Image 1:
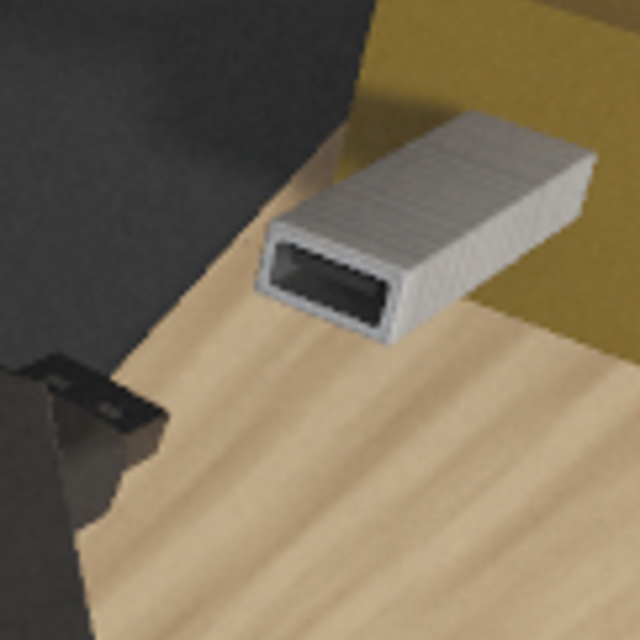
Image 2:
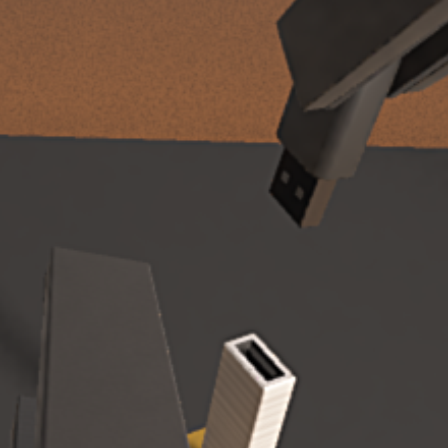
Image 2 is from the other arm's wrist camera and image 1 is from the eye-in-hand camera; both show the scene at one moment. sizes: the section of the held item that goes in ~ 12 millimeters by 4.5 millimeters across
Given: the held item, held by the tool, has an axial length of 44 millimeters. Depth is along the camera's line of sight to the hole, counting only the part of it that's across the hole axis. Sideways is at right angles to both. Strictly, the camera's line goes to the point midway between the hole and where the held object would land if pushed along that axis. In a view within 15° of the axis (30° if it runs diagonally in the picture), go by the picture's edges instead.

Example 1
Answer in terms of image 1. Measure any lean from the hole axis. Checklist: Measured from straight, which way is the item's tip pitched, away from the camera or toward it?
The tip is pitched 6° away from the camera.
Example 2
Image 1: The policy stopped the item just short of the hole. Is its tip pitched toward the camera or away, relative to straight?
Its tip is pitched away from the camera.
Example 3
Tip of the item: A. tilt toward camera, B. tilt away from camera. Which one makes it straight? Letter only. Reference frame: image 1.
A
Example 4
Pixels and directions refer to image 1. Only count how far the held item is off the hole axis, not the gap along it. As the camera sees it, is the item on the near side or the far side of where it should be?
the far side
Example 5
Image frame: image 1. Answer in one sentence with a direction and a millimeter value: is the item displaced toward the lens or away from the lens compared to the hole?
It is displaced 0.9 mm away from the lens.
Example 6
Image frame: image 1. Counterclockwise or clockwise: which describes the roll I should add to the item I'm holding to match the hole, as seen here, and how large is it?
Counterclockwise, 6°.
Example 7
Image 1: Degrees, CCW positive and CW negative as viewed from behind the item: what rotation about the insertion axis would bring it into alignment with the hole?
6°
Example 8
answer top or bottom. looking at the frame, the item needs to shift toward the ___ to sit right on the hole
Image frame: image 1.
bottom
